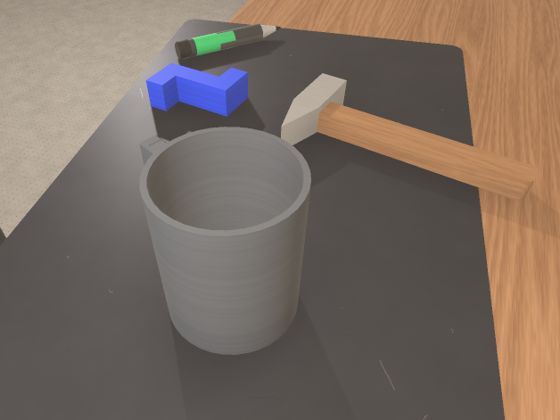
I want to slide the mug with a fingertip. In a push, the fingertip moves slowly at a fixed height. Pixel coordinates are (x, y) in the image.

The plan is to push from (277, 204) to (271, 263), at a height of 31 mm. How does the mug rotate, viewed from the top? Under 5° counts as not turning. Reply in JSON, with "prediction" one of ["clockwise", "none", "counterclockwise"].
{"prediction": "clockwise"}

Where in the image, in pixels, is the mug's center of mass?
(223, 247)
